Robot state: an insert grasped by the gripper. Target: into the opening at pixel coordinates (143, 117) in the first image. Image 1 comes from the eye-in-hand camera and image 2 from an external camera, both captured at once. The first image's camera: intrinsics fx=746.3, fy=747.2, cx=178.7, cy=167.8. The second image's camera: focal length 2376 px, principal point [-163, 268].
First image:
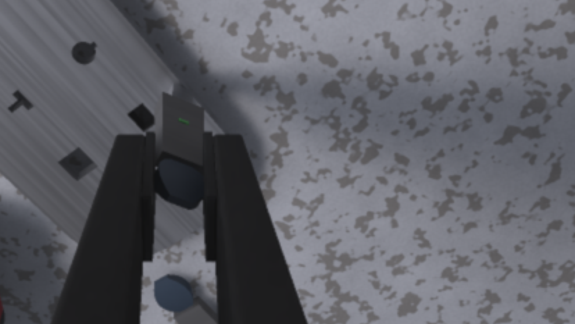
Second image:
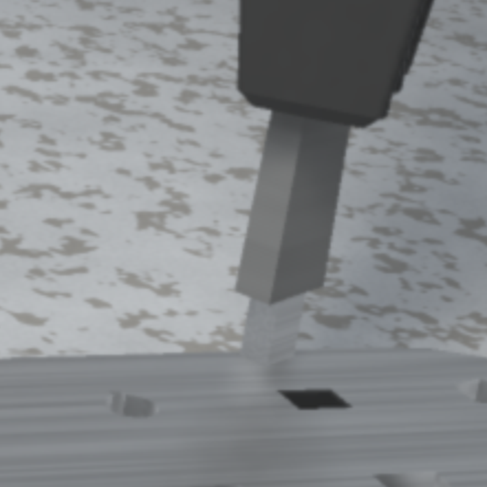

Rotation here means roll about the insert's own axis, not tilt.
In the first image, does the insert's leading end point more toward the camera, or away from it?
away
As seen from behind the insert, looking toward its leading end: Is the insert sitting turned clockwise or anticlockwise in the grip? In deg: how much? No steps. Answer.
24° clockwise
